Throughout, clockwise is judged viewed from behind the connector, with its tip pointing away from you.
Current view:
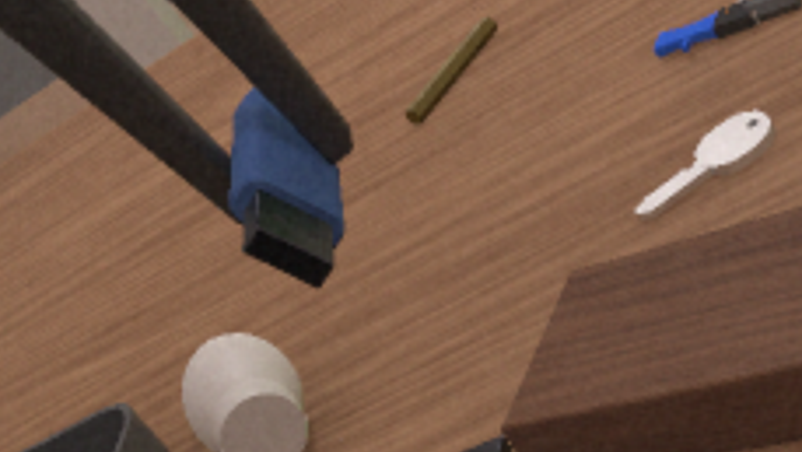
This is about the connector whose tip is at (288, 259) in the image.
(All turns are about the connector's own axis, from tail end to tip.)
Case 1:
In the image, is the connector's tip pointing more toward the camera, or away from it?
toward
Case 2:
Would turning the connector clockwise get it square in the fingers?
no
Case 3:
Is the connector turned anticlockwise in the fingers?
no
